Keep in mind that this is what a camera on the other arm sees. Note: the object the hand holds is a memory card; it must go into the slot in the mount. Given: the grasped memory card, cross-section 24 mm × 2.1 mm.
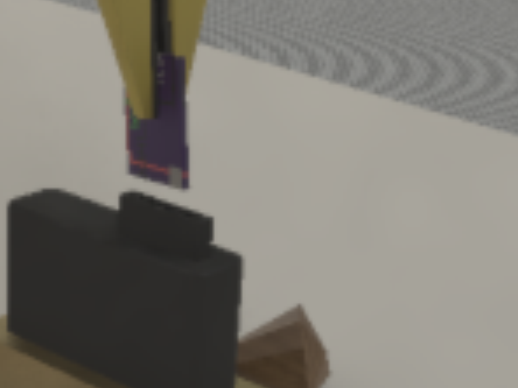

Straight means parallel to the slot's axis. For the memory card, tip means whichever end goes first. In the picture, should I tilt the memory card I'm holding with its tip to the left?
Yes

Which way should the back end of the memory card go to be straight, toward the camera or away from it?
Toward the camera, by 6°.

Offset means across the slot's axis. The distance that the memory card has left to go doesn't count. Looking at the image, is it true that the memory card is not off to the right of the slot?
Yes

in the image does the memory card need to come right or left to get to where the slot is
right
